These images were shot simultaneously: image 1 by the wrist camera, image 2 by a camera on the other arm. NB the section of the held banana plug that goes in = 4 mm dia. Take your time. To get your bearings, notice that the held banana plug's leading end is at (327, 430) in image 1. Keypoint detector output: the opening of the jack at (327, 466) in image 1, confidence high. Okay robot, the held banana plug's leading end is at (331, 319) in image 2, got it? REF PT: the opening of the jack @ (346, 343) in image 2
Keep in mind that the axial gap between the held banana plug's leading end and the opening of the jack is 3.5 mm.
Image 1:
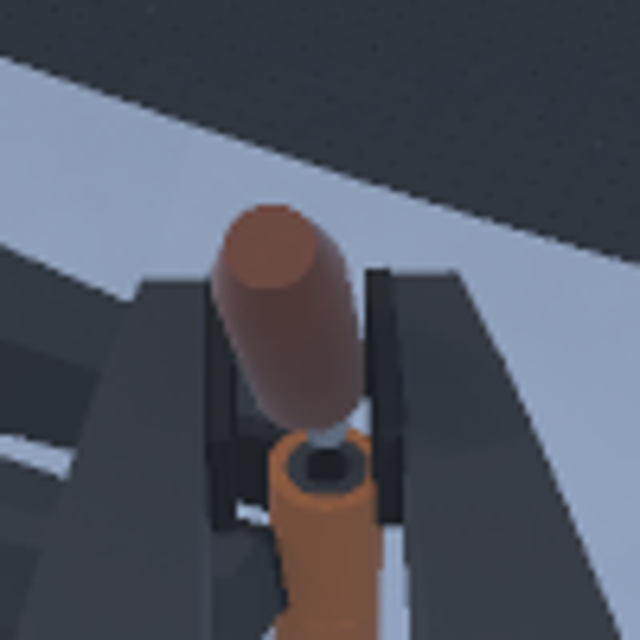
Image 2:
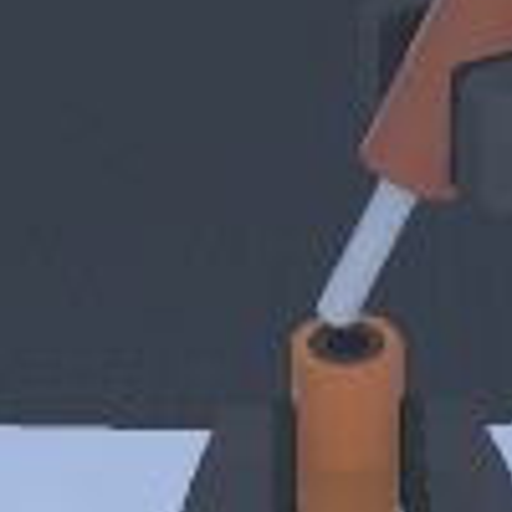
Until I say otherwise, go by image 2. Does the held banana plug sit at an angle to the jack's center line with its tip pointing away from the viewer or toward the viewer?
toward
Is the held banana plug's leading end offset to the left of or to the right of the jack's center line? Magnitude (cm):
left, 0.15 cm
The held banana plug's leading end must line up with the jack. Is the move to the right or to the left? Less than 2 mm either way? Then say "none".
none
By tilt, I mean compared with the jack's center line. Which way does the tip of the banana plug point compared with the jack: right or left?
Left
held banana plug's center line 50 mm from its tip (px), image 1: (270, 249)
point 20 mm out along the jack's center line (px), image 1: (328, 325)
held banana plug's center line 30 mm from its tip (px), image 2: (461, 66)
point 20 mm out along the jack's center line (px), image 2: (344, 176)
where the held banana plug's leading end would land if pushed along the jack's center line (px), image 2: (332, 347)
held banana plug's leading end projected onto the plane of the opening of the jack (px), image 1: (326, 454)
